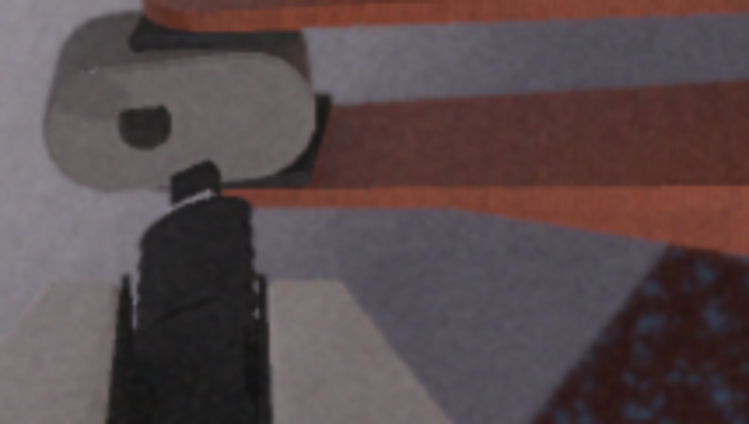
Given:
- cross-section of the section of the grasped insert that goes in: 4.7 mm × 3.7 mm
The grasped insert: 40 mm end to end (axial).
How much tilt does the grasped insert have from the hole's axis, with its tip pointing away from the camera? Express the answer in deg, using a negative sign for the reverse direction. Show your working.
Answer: If it were straight, the grasped insert would be seen about 25° from end-on
It's seen about 26° from end-on
Its tail end leans 26 - 25 = 1° away from the camera, so its tip points towards the camera
=> -1
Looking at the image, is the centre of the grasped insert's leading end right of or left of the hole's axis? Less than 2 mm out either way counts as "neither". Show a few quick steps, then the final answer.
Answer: Tip at [195, 178], hole at [144, 124]
Gap along the axis ≈ 11.8 mm
Pushed straight in, it lands at [197, 126]
Its miss has a component of 53.4 px right
Scale that way ≈ 10.5 px/mm
Offset = 53.4 / 10.5 = 5.1 mm
=> right
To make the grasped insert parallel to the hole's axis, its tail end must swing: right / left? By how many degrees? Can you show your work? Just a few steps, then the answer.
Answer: Tip at [195, 178]
30 mm back along its center line: [194, 357]
If it were straight, that would be at [189, 346]
The difference has a component of 5.8 px right
At about 13.44 px/mm, that's 5.8 / 13.44 = 0.4 mm
Its tail end leans asin(0.4 / 30) = 1° that way, so its tip points left
=> 1° left
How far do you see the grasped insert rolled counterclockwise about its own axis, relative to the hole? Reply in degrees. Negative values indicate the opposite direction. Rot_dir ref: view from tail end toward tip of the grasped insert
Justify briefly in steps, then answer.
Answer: Across its tip, its midline runs from [172, 188] to [219, 168]
Matched to the hole, that would run from [170, 181] to [221, 175]
So it's rolled about 19° counterclockwise
=> +19
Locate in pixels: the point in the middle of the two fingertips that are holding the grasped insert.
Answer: [195, 378]
